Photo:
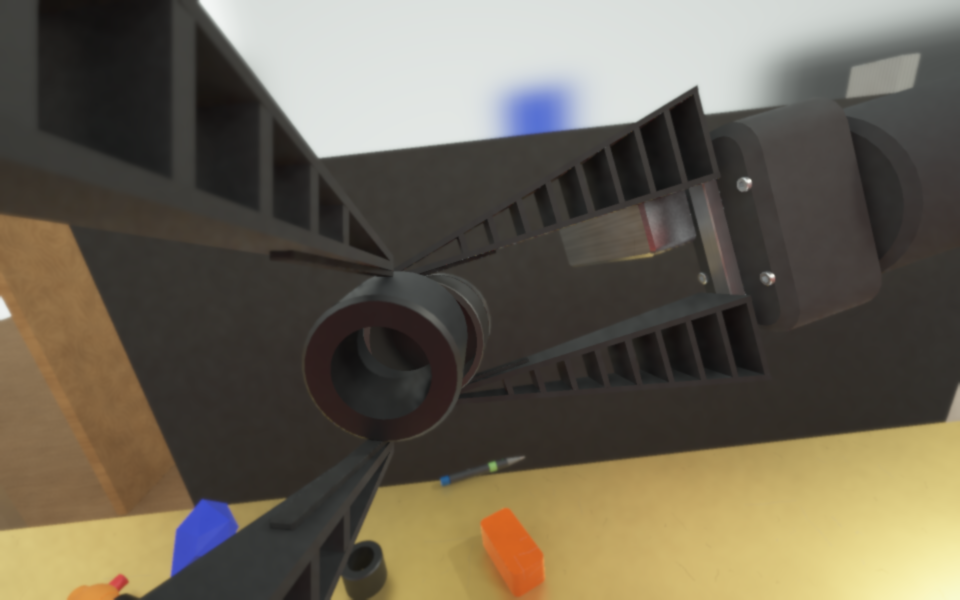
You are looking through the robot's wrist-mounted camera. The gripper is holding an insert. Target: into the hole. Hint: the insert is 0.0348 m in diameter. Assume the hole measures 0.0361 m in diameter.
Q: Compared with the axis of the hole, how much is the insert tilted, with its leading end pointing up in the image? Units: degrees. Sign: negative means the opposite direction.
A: +9

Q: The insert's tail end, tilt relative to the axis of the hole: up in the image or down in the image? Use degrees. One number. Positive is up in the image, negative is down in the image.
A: -9

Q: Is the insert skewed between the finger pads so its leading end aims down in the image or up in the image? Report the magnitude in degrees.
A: Up, 16 deg

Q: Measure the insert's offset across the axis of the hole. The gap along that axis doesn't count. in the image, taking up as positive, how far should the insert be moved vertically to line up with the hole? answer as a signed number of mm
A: -7 mm

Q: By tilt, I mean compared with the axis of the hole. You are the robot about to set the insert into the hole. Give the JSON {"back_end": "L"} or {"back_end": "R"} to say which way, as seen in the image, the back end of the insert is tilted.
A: {"back_end": "R"}

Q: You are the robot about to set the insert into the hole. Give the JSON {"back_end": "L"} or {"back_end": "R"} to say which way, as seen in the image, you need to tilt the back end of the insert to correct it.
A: {"back_end": "L"}

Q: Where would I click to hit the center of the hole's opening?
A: [422, 341]

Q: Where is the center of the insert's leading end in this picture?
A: [403, 334]

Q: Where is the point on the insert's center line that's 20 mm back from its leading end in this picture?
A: [385, 366]

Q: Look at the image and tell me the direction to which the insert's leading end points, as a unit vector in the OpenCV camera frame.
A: [0.03, -0.28, 0.96]

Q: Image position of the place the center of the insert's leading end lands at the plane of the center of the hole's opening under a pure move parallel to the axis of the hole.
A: [422, 319]

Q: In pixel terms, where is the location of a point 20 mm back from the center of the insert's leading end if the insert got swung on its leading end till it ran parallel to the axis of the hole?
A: [378, 353]
